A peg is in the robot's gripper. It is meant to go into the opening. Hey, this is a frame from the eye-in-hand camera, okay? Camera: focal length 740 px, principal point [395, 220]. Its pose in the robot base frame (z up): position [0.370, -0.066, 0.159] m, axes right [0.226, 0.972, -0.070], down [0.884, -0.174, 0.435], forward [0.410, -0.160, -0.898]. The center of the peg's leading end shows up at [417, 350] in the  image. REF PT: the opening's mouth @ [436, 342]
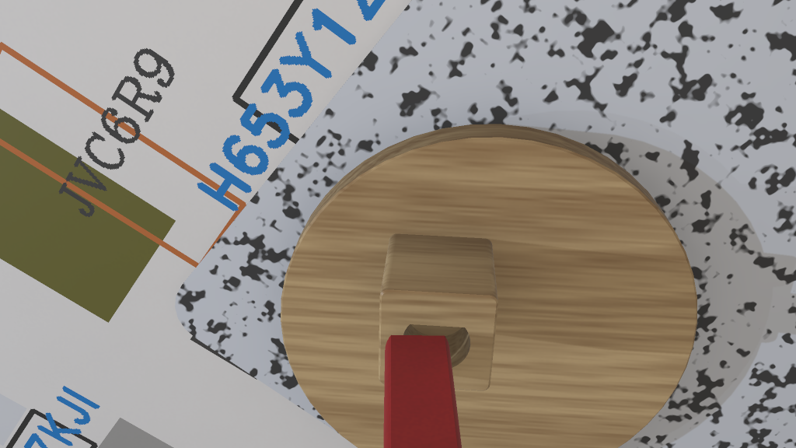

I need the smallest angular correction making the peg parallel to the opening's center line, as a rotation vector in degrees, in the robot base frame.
[4, 0, 0]
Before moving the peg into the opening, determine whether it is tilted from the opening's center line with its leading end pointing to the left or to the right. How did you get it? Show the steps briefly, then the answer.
Leading end at [417, 350]
20 mm back along its center line: [420, 416]
If it were straight, that would be at [412, 418]
The difference has a component of 8.3 px to the right
At about 5.68 px/mm, that's 8.3 / 5.68 = 1.5 mm
Its tail end leans asin(1.5 / 20) = 4° that way, so its leading end points to the left
Answer: left
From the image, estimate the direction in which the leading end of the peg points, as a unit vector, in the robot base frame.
[0.00, -0.08, -1.00]
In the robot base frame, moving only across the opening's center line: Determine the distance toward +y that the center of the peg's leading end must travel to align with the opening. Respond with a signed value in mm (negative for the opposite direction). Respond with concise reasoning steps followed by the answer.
Move to the right ≈ 3.7 mm, along [0.25, 0.97, 0.00]
Move further from the camera ≈ -0.8 mm, along [0.97, -0.25, 0.00]
y: 3.7 × 0.97 + -0.8 × -0.25 = 3.8 mm
Answer: 3.8
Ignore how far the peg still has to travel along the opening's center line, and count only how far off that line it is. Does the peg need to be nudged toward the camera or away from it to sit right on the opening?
Toward it
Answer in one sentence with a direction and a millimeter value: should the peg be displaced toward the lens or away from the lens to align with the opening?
It should be displaced 0.8 mm toward the lens.
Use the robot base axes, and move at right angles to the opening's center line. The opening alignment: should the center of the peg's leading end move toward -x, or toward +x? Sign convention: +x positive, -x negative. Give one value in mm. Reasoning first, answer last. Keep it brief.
Move to the right ≈ 3.7 mm, along [0.25, 0.97, 0.00]
Move further from the camera ≈ -0.8 mm, along [0.97, -0.25, 0.00]
x: 3.7 × 0.25 + -0.8 × 0.97 = 0.1 mm
Answer: 0.1
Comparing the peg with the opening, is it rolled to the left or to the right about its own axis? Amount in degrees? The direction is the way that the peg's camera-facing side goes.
0°
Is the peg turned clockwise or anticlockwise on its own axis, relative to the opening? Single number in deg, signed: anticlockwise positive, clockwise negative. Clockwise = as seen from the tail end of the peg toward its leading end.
0
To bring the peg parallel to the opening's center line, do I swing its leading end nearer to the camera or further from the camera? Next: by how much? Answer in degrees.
nearer, 1°
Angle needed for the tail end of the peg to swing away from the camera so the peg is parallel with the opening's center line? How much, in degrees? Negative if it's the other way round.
1
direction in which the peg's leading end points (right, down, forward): [0.00, -0.42, 0.91]
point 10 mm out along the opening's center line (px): [435, 373]
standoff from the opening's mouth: 2.0 mm
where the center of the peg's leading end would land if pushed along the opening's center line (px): [417, 345]
